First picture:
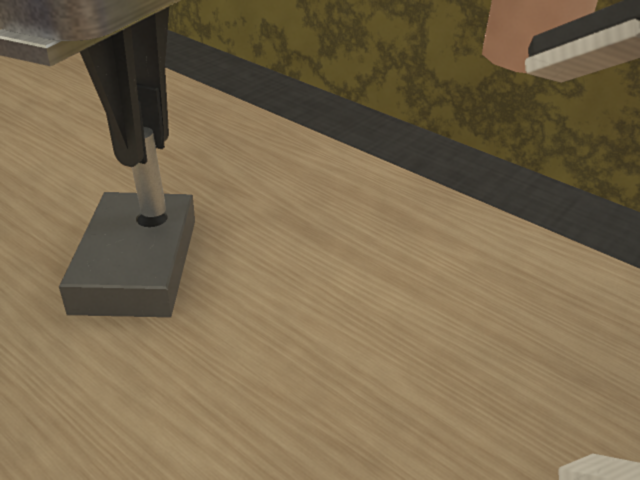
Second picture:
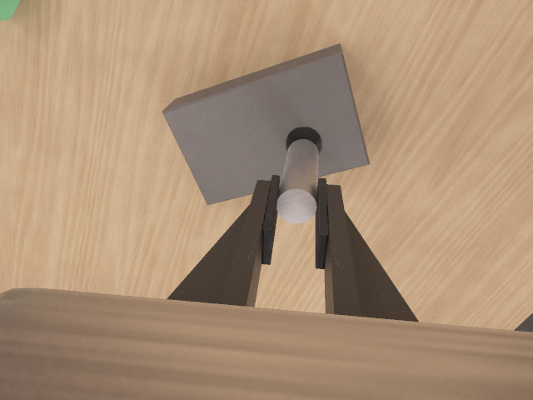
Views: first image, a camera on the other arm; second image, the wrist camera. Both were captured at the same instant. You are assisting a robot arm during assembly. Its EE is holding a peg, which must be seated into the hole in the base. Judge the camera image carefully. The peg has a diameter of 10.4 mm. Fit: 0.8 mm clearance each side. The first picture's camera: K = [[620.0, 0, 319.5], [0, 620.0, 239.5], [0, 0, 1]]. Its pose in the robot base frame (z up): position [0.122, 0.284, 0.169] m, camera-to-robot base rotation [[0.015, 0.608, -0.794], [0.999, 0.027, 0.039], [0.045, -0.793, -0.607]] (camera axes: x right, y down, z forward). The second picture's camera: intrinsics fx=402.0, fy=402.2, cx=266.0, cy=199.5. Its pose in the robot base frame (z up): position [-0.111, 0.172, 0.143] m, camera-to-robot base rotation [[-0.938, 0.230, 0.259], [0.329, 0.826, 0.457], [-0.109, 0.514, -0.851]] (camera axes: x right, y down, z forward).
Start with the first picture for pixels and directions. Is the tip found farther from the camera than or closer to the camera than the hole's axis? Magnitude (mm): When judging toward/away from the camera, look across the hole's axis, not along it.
0.9 mm closer
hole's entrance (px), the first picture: x=151, y=218
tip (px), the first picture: x=153, y=209
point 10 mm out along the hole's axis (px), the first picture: x=148, y=198
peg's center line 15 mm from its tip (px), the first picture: x=147, y=178
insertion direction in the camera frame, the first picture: [-0.05, 0.79, 0.61]
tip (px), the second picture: x=303, y=153
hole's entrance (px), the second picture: x=303, y=144
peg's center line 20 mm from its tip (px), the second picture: x=299, y=180
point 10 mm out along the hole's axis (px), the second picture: x=302, y=156
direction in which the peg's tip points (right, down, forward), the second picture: [0.13, -0.48, 0.87]
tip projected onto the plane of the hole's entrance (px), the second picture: x=303, y=148
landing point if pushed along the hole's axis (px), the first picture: x=154, y=219
